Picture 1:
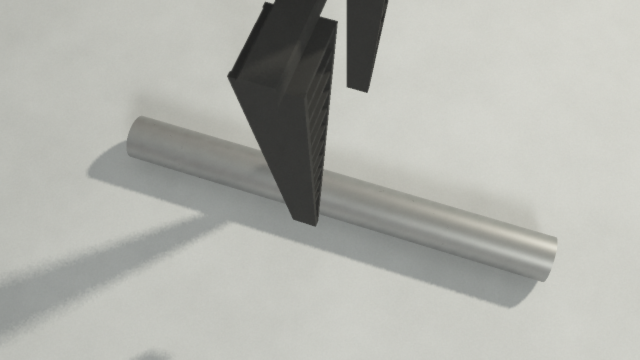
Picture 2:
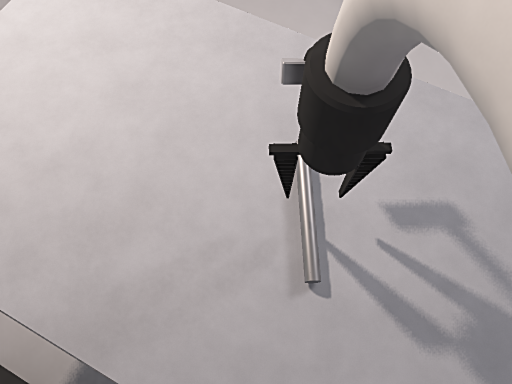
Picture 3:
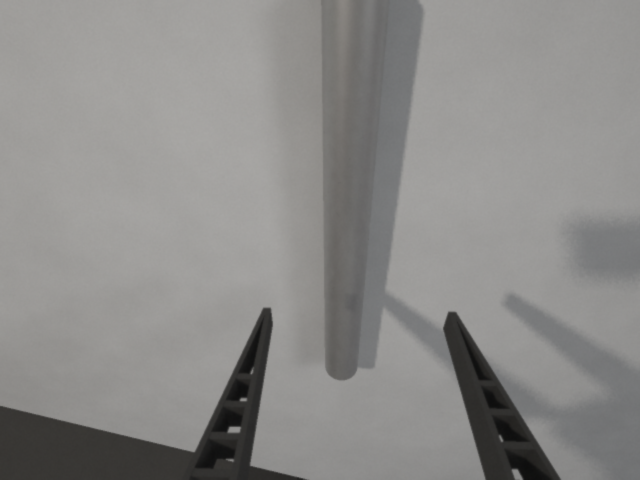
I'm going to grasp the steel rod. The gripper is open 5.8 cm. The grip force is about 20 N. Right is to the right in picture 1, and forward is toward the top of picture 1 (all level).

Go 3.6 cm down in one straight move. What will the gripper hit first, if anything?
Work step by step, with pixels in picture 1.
Path of the gripper's tip: (333, 150) to (331, 194)
Height above the table: 5.1 cm to 1.5 cm
Nothing is in the way.
Answer: Nothing
